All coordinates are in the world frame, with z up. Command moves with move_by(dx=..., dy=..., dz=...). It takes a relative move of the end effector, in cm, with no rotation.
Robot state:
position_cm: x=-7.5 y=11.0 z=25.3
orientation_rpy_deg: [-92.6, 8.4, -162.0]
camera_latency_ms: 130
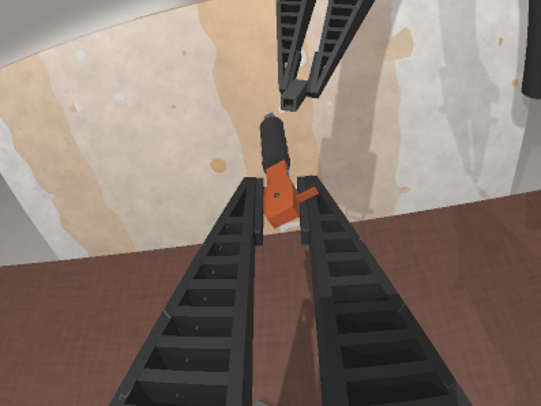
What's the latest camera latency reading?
130 ms
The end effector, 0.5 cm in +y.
move_by(dx=0.0, dy=0.5, dz=0.0)
